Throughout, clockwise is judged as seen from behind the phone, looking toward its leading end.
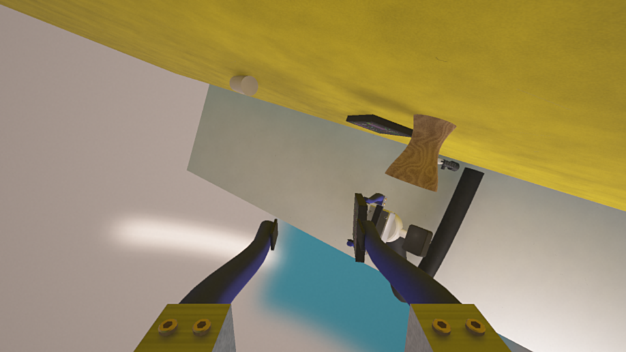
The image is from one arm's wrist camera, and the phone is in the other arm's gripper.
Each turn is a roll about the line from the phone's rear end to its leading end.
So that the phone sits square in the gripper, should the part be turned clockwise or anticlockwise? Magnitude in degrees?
16.7° anticlockwise

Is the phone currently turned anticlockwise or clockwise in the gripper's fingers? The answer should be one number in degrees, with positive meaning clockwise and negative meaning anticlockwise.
+16.7
